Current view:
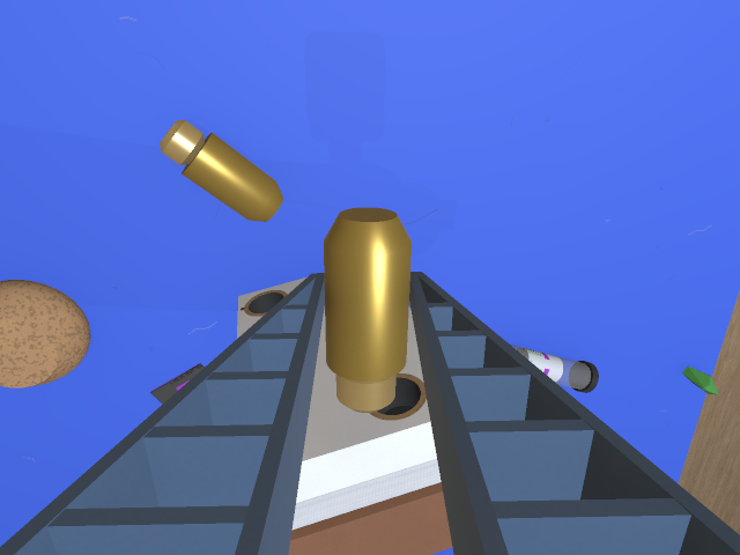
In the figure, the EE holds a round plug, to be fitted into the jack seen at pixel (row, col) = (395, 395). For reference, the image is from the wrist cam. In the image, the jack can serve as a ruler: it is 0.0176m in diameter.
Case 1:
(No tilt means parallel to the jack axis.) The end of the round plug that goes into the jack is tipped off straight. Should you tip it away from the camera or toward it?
away

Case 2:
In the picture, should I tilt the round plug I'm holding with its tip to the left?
No

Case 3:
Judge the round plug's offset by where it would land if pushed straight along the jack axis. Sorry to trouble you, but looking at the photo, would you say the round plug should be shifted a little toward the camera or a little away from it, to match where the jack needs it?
away

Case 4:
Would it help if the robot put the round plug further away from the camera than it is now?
Yes

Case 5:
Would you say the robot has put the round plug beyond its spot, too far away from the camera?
No

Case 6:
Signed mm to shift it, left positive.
-9.3 mm
